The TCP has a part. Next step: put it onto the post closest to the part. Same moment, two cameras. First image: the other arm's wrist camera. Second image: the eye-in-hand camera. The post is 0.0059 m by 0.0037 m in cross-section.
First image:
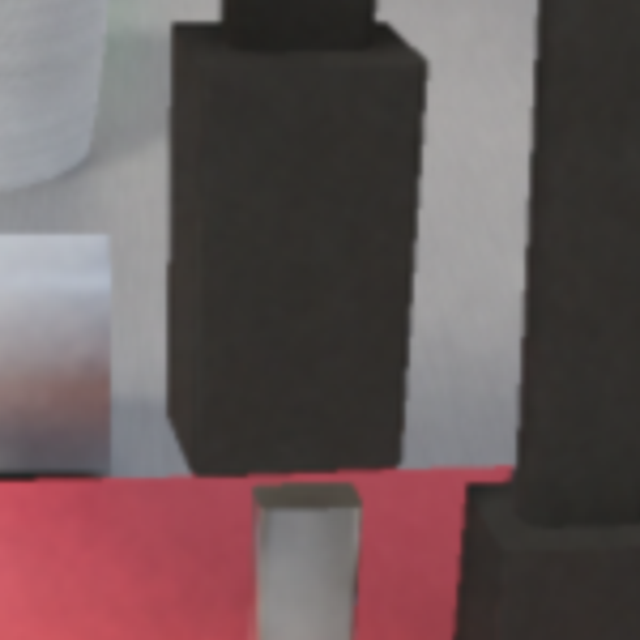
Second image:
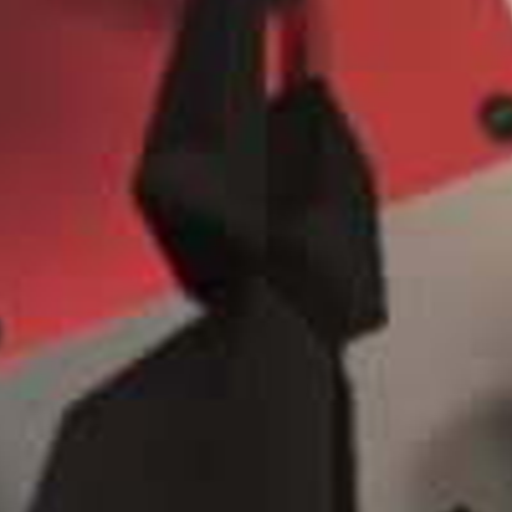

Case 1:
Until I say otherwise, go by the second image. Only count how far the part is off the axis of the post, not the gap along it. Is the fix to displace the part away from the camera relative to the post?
No

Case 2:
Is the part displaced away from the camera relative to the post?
Yes
